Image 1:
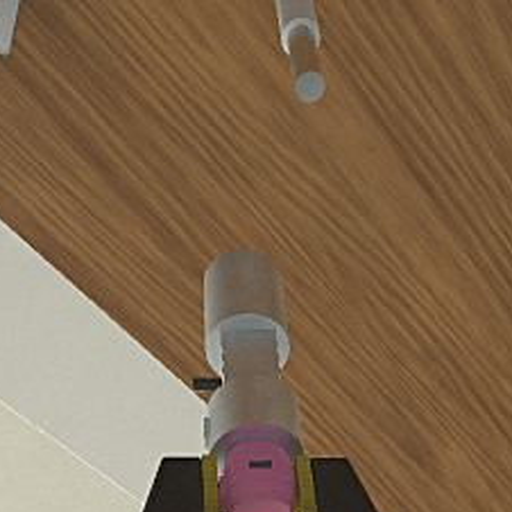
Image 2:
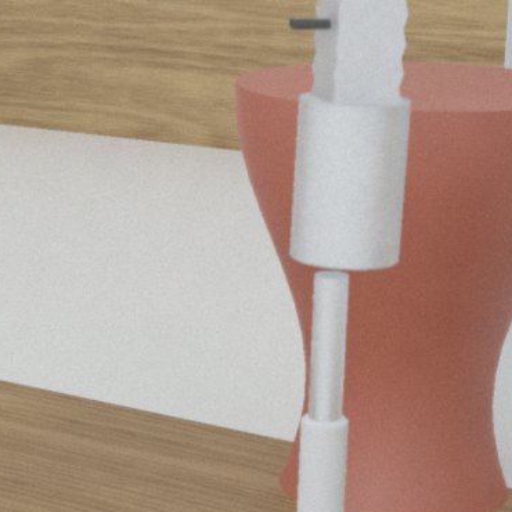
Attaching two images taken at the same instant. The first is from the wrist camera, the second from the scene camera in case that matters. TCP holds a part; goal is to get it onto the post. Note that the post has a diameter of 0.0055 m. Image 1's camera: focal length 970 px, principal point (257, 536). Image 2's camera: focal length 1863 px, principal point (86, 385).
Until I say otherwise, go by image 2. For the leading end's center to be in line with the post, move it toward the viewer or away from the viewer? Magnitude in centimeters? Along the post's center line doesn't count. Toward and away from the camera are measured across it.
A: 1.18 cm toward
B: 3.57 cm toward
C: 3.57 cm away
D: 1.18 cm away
C
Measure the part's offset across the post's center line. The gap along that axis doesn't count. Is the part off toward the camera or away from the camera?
toward the camera
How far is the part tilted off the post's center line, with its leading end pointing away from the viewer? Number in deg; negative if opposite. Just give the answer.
0
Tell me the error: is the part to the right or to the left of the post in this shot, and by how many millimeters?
To the right, 1.7 millimeters
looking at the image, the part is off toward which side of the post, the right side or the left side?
the right side
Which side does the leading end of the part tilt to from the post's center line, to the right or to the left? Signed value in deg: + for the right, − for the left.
-1
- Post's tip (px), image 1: (309, 87)
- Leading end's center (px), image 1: (242, 283)
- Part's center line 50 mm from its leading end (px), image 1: (255, 448)
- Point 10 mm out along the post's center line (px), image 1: (314, 109)
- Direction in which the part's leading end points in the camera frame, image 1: [-0.06, -0.72, 0.69]
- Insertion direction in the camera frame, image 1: [-0.03, -0.72, 0.70]
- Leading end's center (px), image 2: (343, 258)
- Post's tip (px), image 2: (331, 274)
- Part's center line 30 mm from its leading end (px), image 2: (359, 44)
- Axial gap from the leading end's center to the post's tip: 1.09 cm
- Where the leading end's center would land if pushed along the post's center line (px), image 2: (340, 332)
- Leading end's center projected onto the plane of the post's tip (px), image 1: (240, 254)
